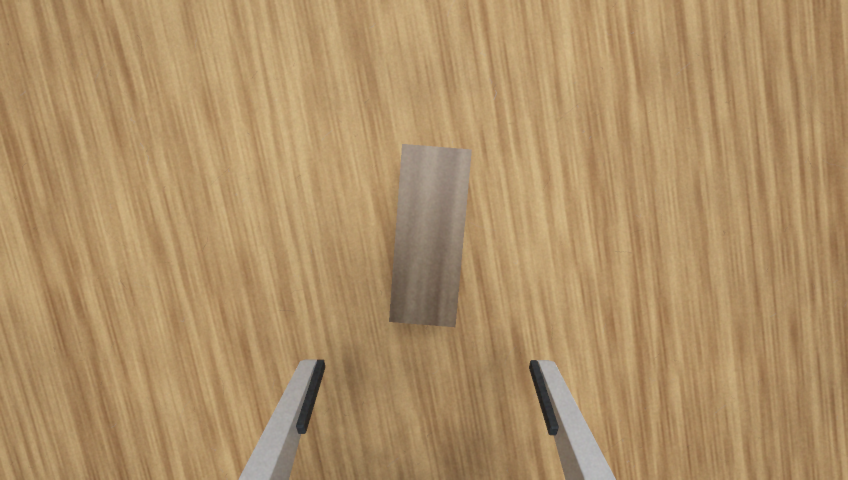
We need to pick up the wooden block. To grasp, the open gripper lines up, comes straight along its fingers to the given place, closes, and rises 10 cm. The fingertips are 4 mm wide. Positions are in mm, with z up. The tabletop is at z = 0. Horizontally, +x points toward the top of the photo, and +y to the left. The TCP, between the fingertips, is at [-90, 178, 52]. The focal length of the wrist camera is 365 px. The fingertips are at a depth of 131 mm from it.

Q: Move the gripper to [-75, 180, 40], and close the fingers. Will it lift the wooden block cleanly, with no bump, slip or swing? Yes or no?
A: No
